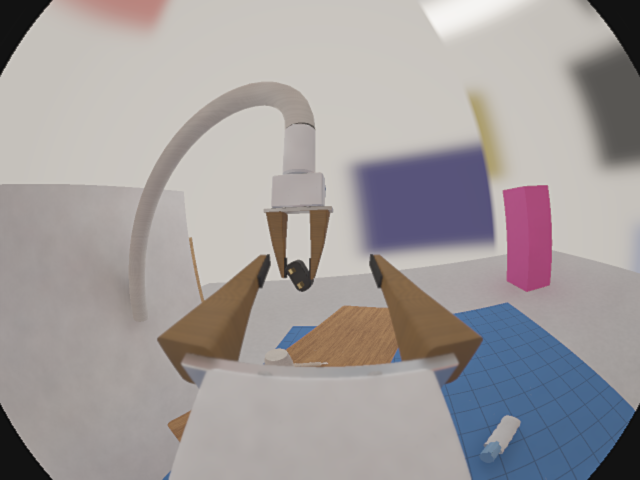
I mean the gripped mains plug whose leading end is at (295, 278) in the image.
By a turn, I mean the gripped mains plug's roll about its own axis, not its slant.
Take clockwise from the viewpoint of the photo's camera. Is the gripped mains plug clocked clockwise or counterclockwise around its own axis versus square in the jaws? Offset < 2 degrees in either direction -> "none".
Counterclockwise
